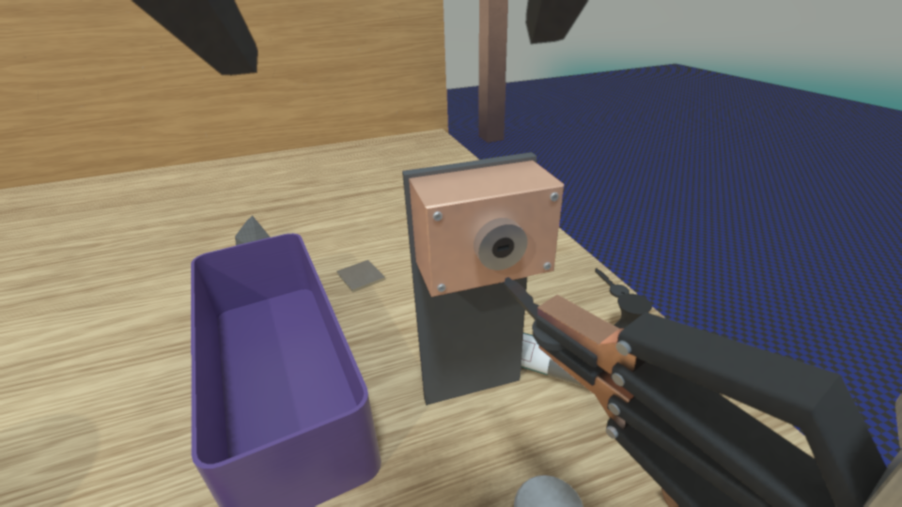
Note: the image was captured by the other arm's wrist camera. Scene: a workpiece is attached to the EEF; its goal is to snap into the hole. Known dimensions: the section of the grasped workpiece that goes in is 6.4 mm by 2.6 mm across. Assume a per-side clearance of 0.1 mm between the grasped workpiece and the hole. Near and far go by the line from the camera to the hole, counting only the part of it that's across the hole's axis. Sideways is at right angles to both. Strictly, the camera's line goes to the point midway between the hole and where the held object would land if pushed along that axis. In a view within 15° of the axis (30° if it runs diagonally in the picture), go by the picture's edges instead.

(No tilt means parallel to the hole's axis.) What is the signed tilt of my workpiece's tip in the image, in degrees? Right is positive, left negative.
-5°
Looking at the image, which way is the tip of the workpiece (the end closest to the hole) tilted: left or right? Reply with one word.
left
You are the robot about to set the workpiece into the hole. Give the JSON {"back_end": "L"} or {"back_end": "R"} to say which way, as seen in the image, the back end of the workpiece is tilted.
{"back_end": "R"}
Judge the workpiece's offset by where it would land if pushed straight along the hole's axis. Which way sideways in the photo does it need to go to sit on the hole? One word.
right
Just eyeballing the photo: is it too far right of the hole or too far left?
It's too far left.
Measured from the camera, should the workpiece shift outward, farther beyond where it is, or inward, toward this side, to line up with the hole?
Inward
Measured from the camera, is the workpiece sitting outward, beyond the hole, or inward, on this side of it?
Outward
